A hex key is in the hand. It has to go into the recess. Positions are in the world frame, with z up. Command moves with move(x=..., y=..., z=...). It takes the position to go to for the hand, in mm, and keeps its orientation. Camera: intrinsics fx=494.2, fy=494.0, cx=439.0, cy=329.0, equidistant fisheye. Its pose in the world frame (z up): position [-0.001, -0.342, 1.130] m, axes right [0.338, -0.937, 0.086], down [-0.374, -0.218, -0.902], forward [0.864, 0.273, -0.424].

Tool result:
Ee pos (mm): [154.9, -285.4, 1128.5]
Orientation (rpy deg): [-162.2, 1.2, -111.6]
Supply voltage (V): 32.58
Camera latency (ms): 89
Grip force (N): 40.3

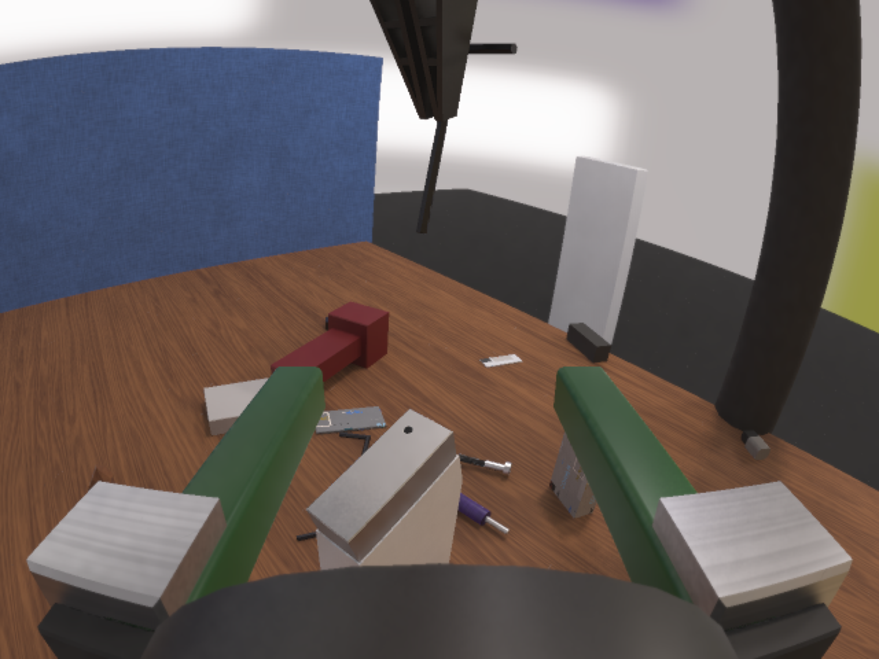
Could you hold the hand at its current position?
move(x=154.9, y=-285.4, z=1128.5)
